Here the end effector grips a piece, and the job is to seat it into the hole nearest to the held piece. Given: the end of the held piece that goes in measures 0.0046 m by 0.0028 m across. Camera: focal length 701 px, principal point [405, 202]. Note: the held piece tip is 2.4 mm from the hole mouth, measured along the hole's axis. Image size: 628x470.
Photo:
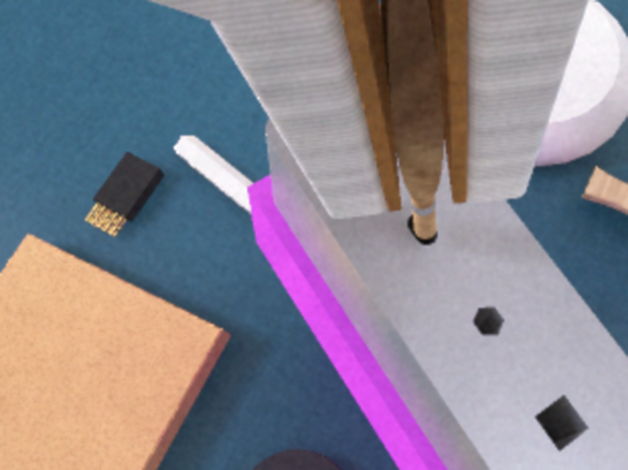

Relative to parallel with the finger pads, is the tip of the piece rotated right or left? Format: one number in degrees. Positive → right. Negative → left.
-1.1

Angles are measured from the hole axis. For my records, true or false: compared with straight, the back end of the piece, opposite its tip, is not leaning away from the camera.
True

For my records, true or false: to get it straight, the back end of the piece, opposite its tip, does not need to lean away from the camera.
False

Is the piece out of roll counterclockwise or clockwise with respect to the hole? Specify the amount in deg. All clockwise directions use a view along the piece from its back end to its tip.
Clockwise, 28.8°

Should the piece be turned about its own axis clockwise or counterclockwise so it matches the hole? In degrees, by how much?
Counterclockwise, 28.8°

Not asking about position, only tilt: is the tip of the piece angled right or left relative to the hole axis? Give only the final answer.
Right

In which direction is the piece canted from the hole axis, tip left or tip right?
Right

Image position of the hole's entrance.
[422, 229]

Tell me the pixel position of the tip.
[424, 222]

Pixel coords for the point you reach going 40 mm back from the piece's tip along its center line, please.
[409, 36]

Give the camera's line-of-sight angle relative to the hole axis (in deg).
24.6°

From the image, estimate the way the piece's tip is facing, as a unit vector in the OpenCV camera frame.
[0.06, 0.39, 0.92]

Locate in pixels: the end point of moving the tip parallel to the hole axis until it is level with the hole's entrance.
[422, 230]

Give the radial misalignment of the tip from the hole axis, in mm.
0.1 mm
